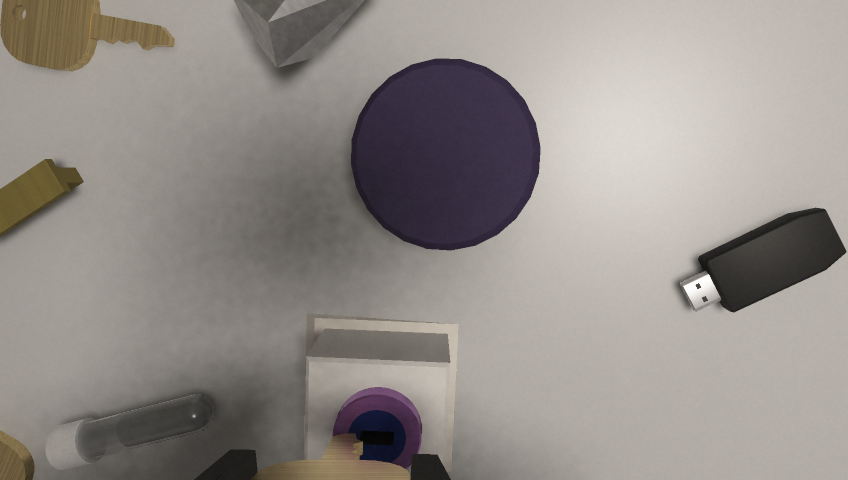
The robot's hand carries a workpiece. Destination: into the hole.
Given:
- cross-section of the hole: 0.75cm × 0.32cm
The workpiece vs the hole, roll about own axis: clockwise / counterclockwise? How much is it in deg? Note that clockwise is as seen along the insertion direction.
1° counterclockwise
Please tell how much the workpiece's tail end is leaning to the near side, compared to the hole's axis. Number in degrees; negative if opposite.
12
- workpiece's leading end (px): (350, 439)
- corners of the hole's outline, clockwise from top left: (360, 430), (394, 431), (393, 445), (359, 443)
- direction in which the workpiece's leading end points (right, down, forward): [-0.03, 0.08, 1.00]
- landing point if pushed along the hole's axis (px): (352, 432)
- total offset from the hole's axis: 6 mm
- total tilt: 12°
